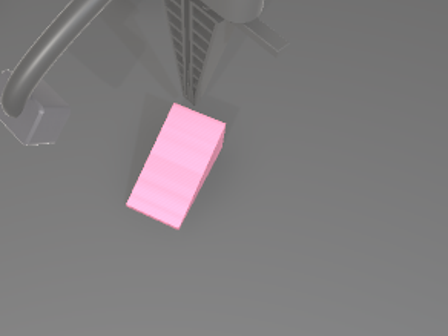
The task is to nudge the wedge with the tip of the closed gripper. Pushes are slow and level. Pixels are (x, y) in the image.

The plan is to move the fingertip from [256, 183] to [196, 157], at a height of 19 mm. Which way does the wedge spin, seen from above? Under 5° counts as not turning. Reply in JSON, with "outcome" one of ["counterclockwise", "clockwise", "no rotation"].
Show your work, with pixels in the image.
In the image, it goes mostly left.
The center of mass is at [182, 157]. Projected to the push's height, it's at [182, 151].
The push's line passes through the center of mass.
Pushing left, through the center of mass, slides it with almost no turn.
Answer: {"outcome": "no rotation"}
